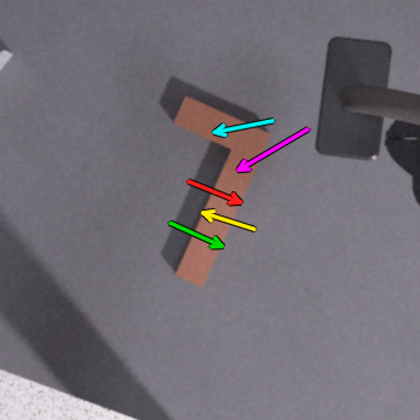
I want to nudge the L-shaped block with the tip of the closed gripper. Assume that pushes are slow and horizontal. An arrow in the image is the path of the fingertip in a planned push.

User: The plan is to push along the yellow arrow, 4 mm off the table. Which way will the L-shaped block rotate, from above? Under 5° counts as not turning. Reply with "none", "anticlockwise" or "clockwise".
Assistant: clockwise

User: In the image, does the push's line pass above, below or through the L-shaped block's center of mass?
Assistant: Below it

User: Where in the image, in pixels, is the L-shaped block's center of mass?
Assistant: (219, 181)

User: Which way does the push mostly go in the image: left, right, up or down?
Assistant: left

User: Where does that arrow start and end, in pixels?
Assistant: From (254, 229) to (203, 212)
